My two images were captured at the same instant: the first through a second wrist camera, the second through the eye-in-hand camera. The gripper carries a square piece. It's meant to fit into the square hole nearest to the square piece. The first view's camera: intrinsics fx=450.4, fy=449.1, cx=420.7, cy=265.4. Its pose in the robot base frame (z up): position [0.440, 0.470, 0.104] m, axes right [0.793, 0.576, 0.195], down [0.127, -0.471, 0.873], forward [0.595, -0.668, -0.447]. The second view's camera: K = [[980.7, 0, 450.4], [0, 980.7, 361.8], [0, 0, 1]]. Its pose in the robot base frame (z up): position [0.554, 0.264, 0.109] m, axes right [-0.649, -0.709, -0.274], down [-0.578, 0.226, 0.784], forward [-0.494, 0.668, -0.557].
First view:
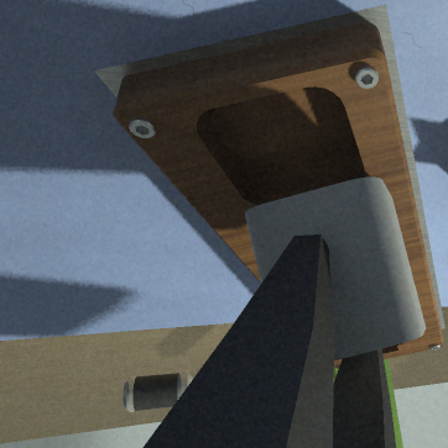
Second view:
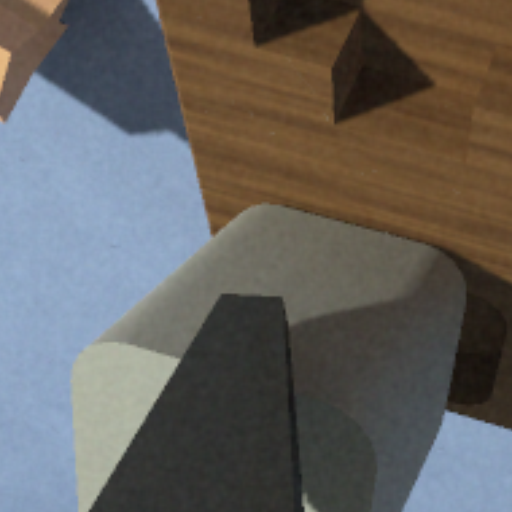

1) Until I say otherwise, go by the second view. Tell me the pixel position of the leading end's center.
x=338, y=333
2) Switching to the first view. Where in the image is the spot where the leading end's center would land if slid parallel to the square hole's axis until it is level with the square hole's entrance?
x=323, y=180
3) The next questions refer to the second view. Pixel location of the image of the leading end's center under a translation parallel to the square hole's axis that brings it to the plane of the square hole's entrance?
x=359, y=282
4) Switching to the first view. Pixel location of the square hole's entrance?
x=288, y=154
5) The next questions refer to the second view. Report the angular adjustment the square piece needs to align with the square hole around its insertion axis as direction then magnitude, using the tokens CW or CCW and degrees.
CW 2.4
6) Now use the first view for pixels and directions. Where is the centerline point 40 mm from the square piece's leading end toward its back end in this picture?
x=359, y=341
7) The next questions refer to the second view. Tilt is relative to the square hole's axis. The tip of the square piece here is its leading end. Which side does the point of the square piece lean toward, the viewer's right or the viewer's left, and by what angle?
The viewer's right, 7.0°
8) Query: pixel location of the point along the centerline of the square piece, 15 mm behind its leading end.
x=301, y=383
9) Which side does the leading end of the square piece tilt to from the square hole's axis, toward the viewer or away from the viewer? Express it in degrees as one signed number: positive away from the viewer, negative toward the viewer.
27.0
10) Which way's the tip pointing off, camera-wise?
Away from the camera.
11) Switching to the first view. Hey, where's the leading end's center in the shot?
x=325, y=206
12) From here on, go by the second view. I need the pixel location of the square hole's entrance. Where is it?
x=392, y=333
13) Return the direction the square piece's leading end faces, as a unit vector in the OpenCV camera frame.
[0.25, -0.50, 0.83]
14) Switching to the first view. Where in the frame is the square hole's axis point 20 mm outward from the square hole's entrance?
x=291, y=209
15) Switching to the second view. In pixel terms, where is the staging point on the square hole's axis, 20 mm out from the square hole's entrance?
x=353, y=435
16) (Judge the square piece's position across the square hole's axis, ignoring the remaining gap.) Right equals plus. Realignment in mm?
8.1 mm
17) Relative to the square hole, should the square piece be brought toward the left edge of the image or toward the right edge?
It should be brought toward the right edge.
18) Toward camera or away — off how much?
11.5 mm toward the camera.
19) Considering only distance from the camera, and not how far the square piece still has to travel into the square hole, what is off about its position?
It is too close to the camera
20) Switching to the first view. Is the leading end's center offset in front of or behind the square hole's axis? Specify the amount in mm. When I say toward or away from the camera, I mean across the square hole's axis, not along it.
Behind, 10.7 mm
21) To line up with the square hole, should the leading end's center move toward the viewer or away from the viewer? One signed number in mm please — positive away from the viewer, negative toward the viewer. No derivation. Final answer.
-10.7
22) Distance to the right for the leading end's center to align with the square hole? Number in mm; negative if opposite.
-9.0
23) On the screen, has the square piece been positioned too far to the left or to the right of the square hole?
It has been positioned too far to the right.
